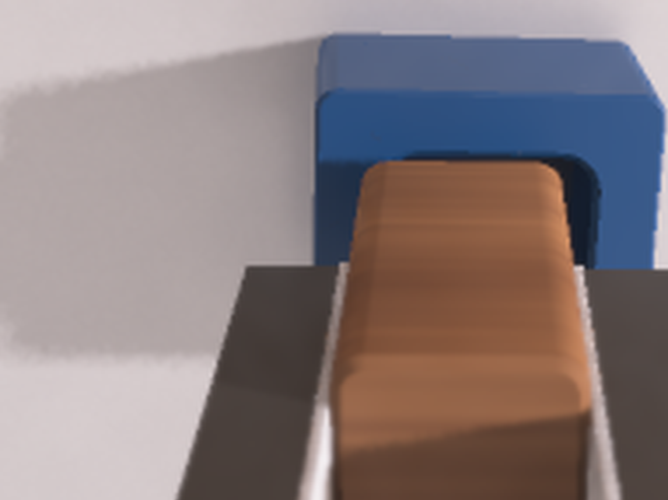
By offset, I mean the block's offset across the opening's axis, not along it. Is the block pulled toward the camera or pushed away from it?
pulled
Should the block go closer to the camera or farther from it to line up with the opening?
Farther
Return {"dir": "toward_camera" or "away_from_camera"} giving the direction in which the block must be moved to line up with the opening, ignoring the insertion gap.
{"dir": "away_from_camera"}
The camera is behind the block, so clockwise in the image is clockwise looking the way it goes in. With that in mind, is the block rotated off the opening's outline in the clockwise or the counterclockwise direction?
It's rotated off in the counterclockwise direction.
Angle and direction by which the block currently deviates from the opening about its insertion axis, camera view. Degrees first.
2° counterclockwise
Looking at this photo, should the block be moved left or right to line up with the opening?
It should be moved right.
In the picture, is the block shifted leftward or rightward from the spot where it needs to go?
It's shifted leftward.
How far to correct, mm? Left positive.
-2 mm
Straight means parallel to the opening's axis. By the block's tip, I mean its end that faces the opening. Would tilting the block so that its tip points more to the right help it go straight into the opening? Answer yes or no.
no
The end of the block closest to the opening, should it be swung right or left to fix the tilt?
It should be swung left.
